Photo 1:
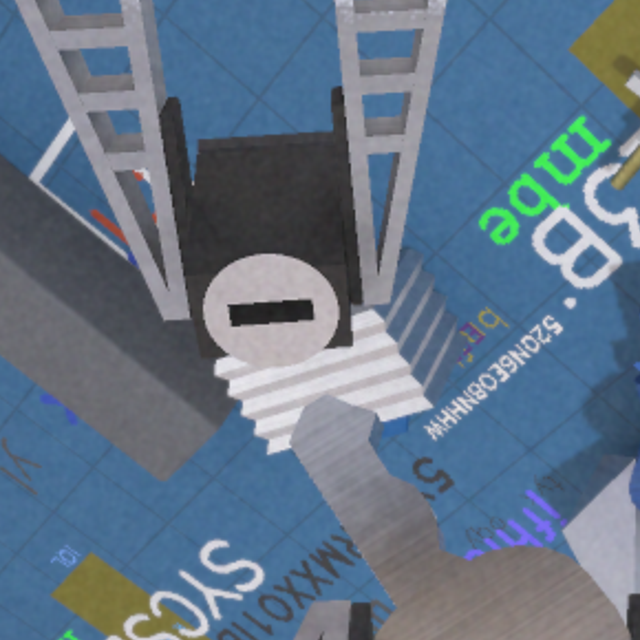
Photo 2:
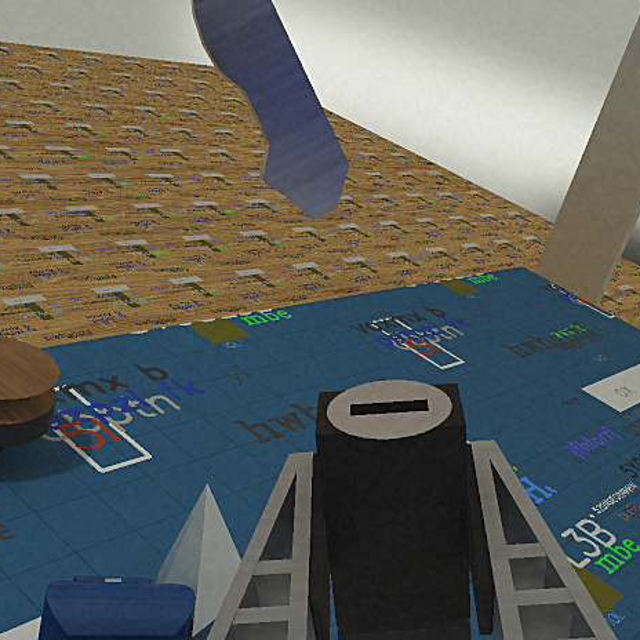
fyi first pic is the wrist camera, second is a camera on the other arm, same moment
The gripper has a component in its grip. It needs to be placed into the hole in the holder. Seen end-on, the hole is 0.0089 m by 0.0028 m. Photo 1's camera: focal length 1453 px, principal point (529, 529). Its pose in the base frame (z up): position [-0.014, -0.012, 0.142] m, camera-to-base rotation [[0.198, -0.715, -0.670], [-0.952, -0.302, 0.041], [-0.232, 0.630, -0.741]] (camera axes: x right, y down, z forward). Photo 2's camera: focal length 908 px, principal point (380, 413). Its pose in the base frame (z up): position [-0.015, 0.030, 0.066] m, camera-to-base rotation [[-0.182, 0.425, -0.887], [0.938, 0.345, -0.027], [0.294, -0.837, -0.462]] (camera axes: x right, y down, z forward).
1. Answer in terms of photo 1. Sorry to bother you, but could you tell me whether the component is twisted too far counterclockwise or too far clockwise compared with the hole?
Counterclockwise
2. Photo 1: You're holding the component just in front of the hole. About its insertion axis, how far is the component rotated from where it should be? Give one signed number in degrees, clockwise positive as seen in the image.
-17°
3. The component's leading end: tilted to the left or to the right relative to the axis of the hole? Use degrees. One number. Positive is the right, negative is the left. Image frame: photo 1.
-22
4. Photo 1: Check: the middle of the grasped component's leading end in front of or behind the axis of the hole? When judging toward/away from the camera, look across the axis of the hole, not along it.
in front
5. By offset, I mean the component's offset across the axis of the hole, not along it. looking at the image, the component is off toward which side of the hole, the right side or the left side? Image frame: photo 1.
the right side
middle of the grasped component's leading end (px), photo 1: (319, 408)
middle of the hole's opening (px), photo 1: (271, 312)
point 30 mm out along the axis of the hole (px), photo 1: (269, 491)
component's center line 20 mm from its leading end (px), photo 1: (412, 541)
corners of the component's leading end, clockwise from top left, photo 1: (303, 407), (326, 393), (334, 408), (311, 422)
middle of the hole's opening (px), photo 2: (389, 407)
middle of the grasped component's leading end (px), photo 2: (323, 213)
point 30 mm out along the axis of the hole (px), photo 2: (371, 139)
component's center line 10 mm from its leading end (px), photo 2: (275, 115)
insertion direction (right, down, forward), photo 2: [0.06, 0.88, 0.47]
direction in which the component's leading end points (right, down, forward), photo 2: [0.42, 0.82, 0.39]
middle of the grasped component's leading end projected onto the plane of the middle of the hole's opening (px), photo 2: (344, 430)
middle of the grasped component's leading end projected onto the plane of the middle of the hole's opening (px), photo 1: (314, 270)
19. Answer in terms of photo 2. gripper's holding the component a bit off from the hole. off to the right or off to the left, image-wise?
to the left
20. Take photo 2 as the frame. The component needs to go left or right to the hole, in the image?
Right
